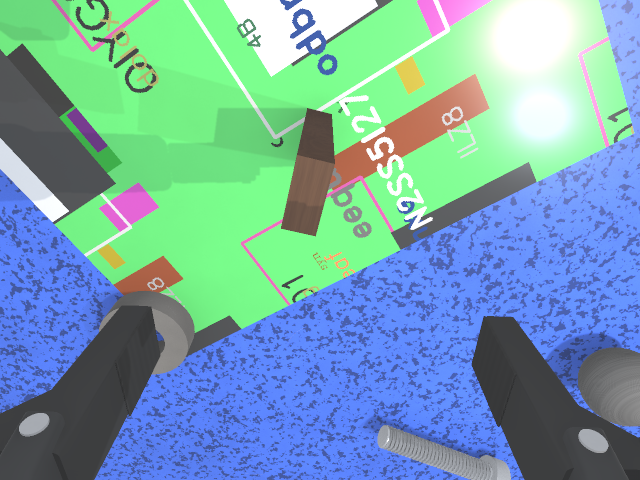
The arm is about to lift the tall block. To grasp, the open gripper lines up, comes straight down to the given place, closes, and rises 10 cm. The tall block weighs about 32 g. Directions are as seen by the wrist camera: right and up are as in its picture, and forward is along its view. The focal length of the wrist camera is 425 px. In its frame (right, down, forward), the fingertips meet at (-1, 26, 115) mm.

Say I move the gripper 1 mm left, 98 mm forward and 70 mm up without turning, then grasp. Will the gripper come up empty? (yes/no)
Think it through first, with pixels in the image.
Open fingertips: (230, 149) and (403, 154)
Their height above the table: 58 mm
Way in: clear.
The fingers overlap it by 45 mm from their tips.
Width at the pads: 18 mm
Once gripped, the pads press on it head-on.
Weight: about 32 g
Center of mass: (310, 161), 8 mm horizontally from the middle of where it's gripped
The pads can hold that.
Answer: no

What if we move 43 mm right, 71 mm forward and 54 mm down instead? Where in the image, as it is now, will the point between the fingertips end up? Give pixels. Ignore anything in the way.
(414, 422)

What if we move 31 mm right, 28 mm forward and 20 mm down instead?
(410, 377)
